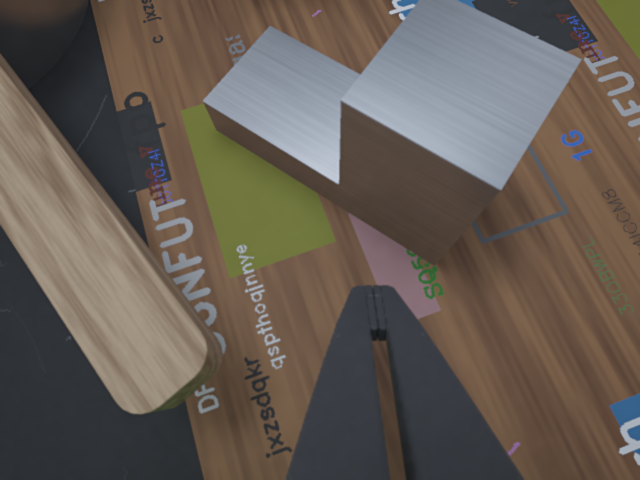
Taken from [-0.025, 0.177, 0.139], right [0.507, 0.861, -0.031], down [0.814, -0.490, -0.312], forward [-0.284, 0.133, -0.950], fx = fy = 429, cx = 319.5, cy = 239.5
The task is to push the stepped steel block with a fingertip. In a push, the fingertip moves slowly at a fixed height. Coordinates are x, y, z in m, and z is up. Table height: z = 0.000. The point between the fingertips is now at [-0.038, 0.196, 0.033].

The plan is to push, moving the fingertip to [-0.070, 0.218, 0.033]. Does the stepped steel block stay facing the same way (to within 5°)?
Yes.

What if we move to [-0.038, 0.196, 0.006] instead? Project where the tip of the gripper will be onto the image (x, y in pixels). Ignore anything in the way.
[364, 308]
